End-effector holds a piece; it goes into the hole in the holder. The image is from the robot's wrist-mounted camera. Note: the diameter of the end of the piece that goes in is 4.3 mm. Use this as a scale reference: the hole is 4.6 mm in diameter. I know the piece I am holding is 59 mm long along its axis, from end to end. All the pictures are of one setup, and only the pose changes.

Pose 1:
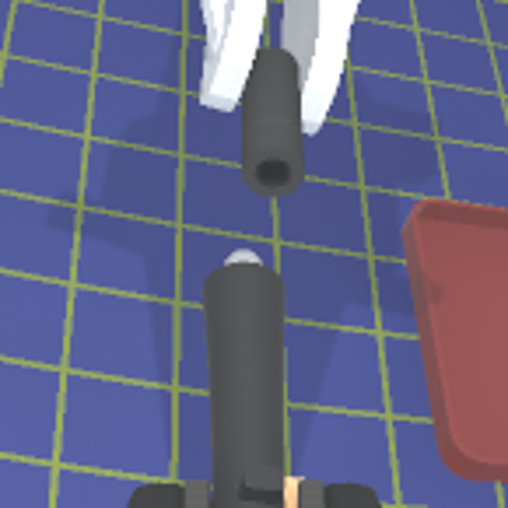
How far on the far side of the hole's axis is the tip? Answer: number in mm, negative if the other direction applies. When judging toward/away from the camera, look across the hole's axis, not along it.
-5

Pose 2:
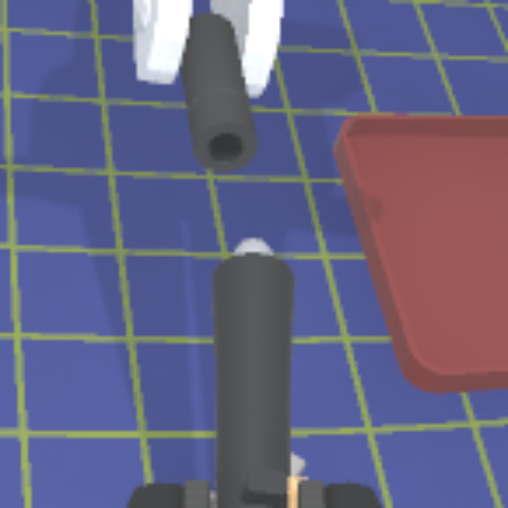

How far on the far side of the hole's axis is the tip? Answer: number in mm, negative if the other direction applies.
-2

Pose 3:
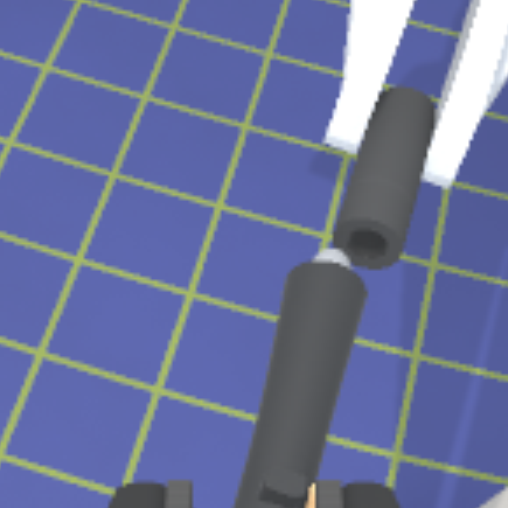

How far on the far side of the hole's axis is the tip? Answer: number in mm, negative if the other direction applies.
2

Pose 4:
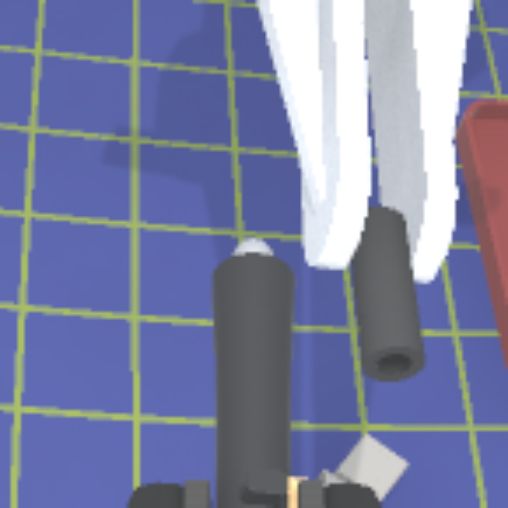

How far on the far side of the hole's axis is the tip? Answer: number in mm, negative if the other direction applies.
-27

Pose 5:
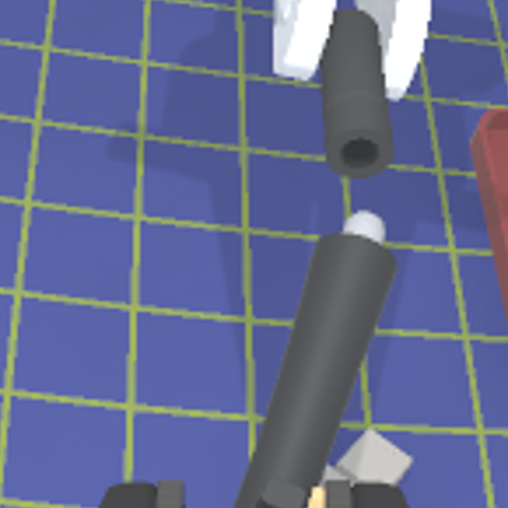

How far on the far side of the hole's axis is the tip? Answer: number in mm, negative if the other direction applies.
-4

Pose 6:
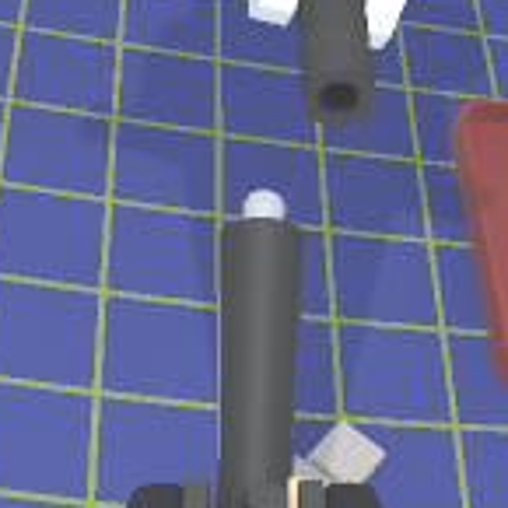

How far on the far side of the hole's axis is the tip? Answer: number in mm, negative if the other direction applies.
5

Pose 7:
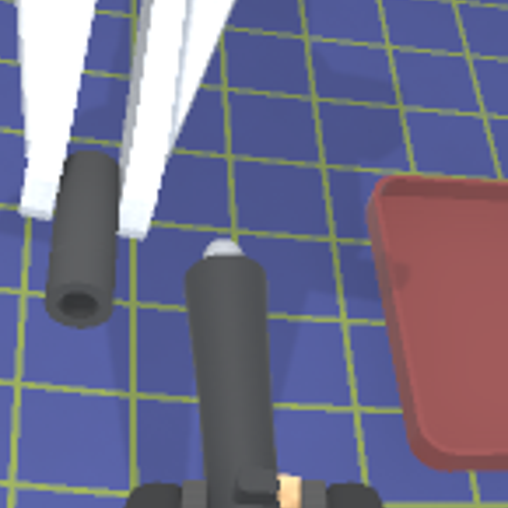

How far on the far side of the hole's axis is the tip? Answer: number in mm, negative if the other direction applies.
-10

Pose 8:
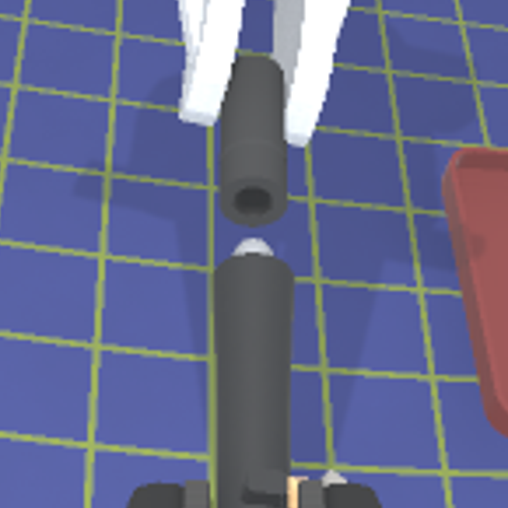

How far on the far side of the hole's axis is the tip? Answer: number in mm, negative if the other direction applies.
0
